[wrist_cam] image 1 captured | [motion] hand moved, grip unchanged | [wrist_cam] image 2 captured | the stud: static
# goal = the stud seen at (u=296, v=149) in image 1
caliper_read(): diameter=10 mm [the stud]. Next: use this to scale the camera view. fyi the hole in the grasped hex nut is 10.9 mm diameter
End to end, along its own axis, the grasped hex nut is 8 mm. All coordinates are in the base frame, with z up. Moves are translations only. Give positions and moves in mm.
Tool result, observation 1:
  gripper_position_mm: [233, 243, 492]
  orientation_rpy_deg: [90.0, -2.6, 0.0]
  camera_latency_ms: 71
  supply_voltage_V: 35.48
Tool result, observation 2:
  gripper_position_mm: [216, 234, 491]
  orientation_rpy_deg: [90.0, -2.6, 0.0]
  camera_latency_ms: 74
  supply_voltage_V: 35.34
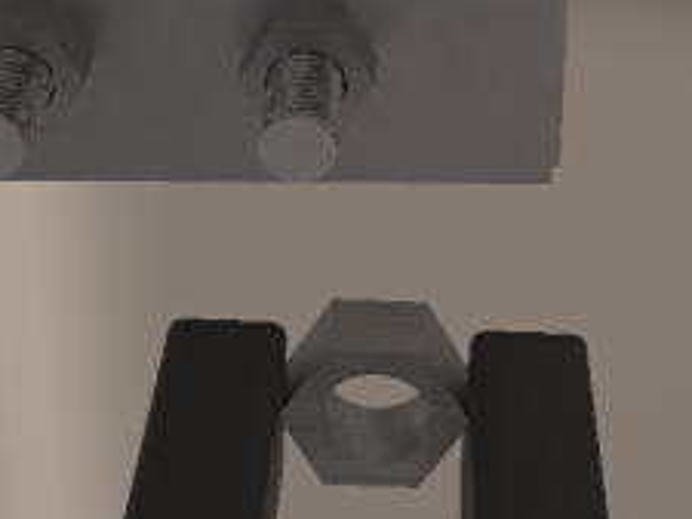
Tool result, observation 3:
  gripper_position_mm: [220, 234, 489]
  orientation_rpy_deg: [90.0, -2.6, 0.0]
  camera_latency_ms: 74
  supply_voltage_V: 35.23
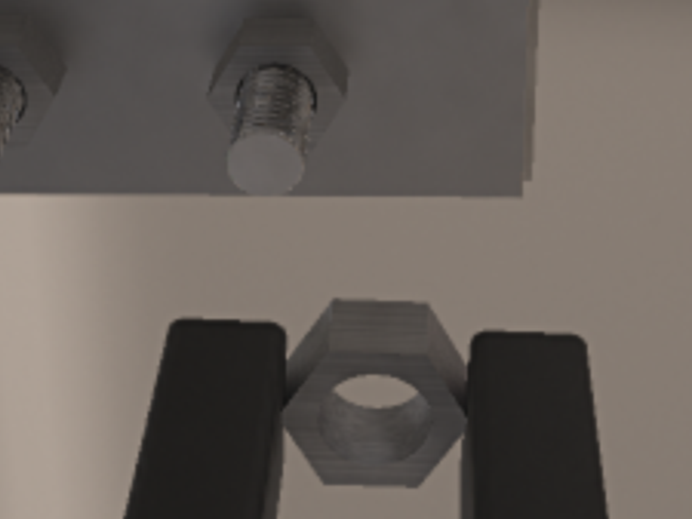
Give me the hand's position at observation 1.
[233, 243, 492]
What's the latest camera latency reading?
74 ms
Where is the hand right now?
[220, 234, 489]
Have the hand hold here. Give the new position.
[220, 234, 489]
